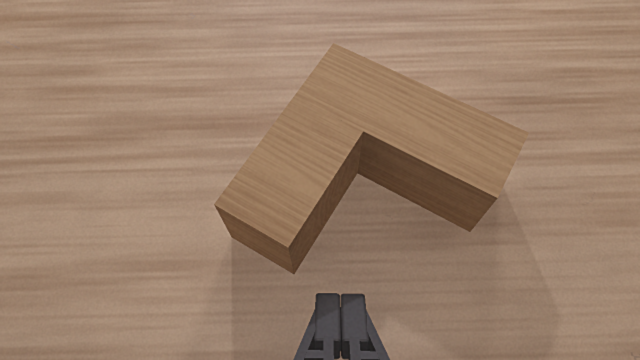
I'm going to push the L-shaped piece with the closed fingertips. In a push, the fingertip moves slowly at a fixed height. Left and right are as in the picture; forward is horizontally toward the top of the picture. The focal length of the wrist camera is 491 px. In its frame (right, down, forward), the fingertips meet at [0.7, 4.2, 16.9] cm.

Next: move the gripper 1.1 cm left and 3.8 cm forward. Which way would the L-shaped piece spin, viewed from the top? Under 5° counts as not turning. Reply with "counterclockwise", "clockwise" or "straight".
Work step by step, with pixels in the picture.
The push goes from [340, 302] to [308, 200].
In the picture, it goes mostly up.
The center of mass is at [361, 156]. Projected to the push's height, it's at [359, 169].
The push's line passes left of the center of mass.
Pushing up, left of the center of mass, turns it clockwise.
Answer: clockwise
